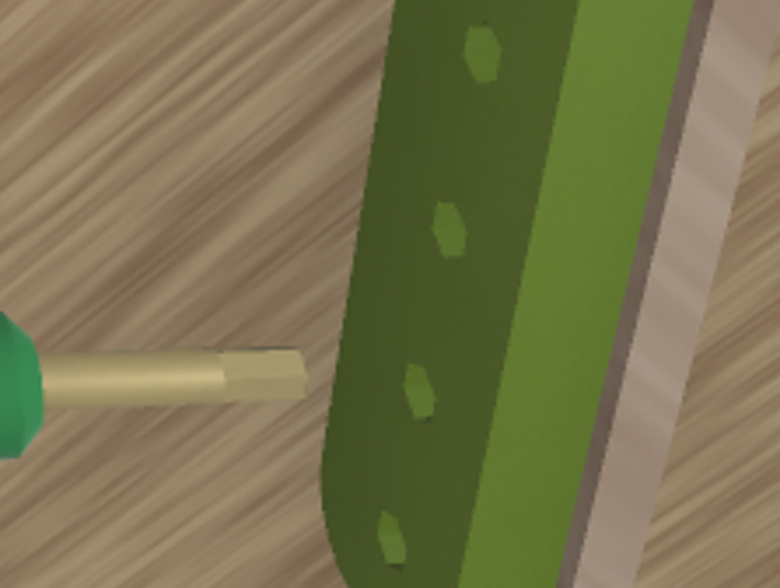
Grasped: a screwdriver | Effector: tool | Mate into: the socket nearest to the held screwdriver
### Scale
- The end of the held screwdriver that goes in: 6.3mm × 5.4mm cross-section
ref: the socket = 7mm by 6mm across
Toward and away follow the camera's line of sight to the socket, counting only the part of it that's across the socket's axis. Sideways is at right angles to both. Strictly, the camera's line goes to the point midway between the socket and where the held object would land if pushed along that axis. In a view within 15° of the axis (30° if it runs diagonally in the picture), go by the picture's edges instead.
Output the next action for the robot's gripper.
Shift the screwdriver 2.4 mm down in the image and 3.5 mm closer to the camera. Then slide it straight in.
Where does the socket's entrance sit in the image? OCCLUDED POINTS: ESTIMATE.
x=419, y=392
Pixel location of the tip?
x=299, y=371
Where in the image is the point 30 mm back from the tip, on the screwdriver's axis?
x=47, y=381
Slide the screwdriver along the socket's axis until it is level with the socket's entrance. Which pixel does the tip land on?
x=400, y=370
